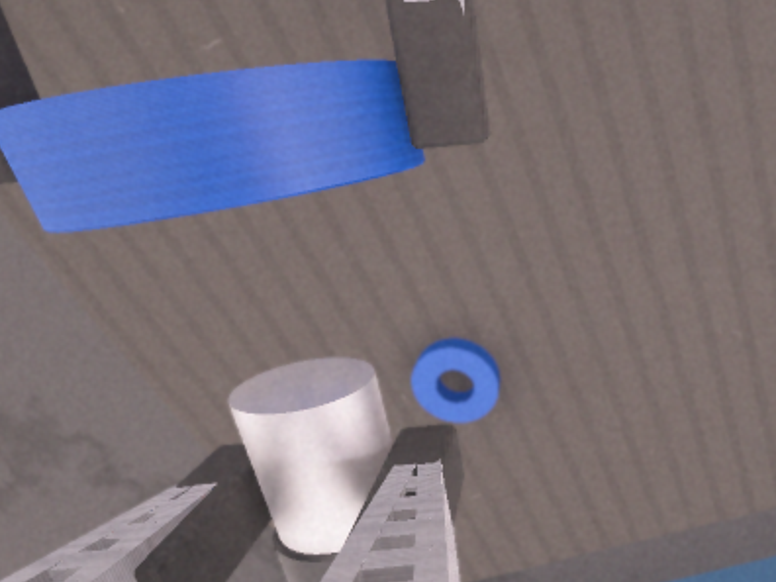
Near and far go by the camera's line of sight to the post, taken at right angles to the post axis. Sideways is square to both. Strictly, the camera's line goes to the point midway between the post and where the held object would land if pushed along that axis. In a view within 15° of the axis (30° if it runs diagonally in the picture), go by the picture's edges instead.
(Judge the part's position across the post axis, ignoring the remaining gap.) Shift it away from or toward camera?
Toward

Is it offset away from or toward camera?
Away

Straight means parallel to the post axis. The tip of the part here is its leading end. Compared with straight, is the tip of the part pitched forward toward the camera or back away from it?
The tip is pitched forward toward the camera.

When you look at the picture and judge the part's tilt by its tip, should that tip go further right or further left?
The tip should go further left.

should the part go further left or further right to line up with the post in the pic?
further left

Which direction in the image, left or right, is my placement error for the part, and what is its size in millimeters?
Right, 0.9 mm

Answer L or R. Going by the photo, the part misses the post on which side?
R
